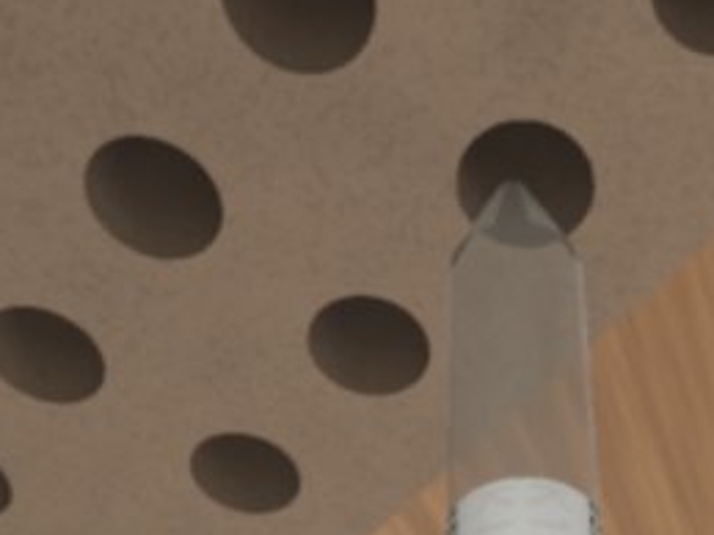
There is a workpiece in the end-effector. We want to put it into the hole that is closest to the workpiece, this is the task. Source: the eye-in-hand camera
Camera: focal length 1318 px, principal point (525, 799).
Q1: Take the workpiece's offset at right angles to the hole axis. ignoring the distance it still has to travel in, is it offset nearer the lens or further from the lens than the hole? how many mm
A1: nearer the lens, 4 mm
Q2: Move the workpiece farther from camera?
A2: Yes
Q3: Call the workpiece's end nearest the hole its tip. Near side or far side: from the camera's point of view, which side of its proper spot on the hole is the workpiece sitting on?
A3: Near side
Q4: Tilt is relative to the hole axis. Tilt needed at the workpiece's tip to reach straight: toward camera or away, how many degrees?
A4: Away, 4°
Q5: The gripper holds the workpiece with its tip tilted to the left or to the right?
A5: The tip is tilted to the left.
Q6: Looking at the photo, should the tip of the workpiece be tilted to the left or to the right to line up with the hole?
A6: To the right.
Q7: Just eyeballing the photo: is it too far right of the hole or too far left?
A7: It's too far left.
